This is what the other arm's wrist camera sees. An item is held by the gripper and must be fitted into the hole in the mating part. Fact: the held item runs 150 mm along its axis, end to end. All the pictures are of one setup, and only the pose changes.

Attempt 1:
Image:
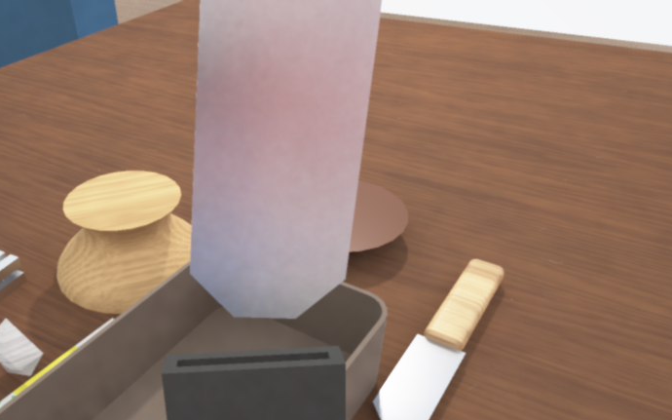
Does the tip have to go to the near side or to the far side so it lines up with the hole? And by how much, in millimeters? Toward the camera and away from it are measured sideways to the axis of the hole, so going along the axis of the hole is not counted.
2 mm to the far side

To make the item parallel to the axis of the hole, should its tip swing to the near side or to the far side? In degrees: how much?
0.3° to the far side
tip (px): x=264, y=316
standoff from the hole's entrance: 9 mm

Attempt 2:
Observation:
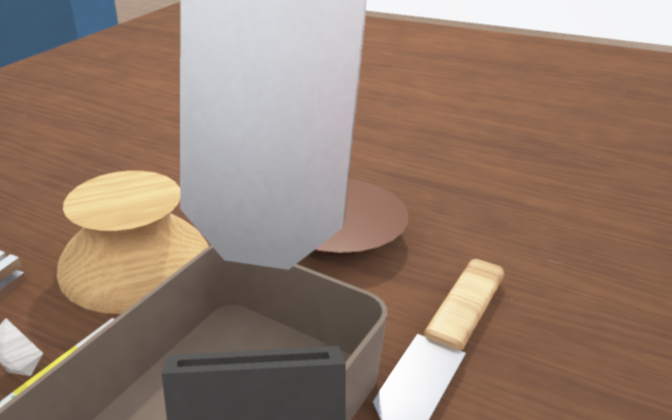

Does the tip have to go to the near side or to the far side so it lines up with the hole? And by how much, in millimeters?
7 mm to the far side

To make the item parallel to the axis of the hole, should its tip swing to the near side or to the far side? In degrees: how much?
0.1° to the far side
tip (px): x=256, y=264
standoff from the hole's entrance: 21 mm

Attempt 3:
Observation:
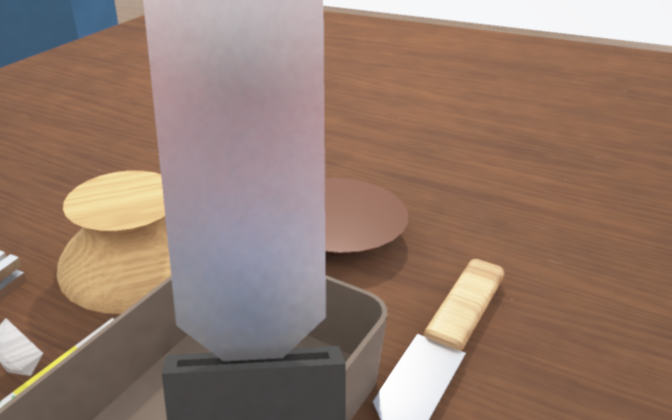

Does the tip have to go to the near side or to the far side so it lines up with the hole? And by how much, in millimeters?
0 mm

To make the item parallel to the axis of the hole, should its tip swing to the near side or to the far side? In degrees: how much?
0.0°
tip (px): x=253, y=358
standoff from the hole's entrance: 0 mm

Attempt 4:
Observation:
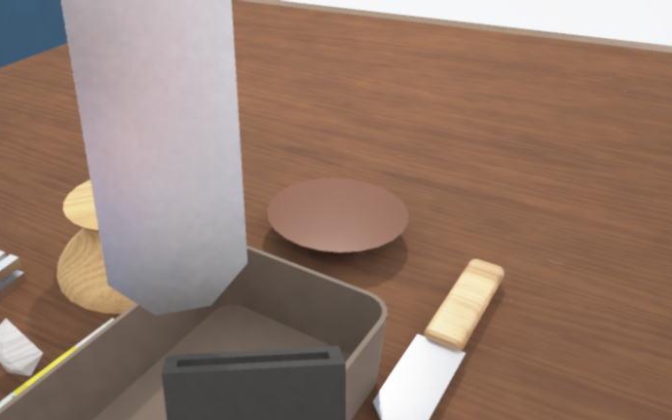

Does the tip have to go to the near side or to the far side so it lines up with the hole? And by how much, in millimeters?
10 mm to the near side

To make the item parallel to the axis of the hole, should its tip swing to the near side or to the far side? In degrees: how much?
3.1° to the near side
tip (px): x=183, y=309
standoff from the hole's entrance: 7 mm

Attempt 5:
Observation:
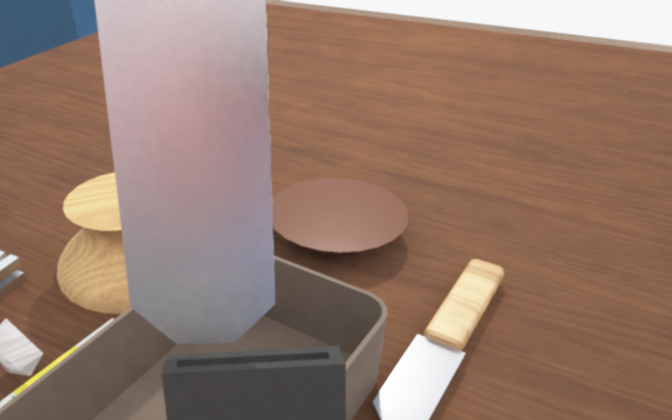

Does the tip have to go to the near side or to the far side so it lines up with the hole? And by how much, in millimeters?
4 mm to the near side

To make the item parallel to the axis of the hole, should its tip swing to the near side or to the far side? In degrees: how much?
1.1° to the far side
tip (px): x=205, y=342
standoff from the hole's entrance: 2 mm

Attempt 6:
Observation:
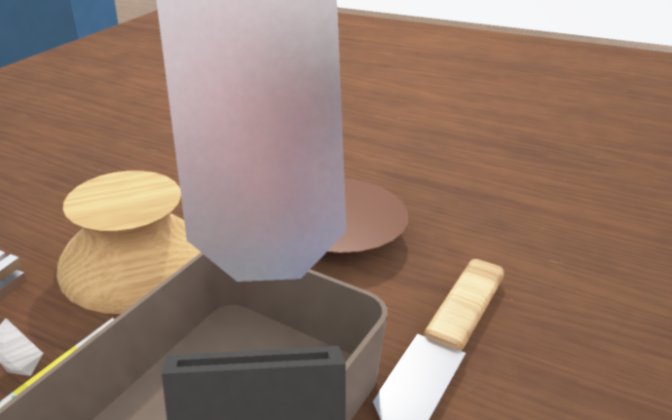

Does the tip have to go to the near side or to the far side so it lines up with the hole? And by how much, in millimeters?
2 mm to the far side

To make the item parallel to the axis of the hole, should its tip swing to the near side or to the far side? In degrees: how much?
2.0° to the far side
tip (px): x=268, y=279
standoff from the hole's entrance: 17 mm

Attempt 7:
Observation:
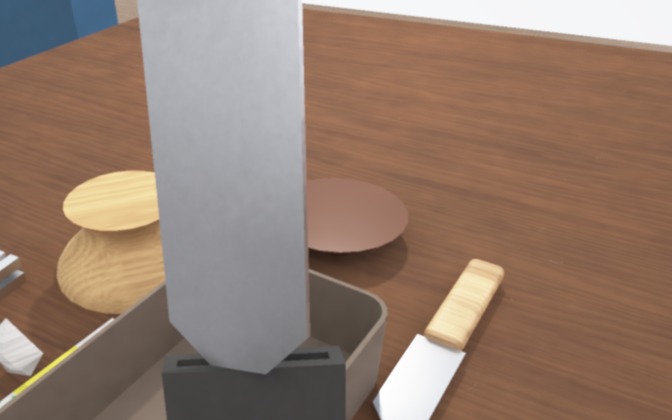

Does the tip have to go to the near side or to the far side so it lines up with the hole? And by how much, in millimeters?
4 mm to the far side

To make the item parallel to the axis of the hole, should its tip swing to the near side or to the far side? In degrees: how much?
2.5° to the far side
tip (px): x=238, y=368
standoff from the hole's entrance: 0 mm
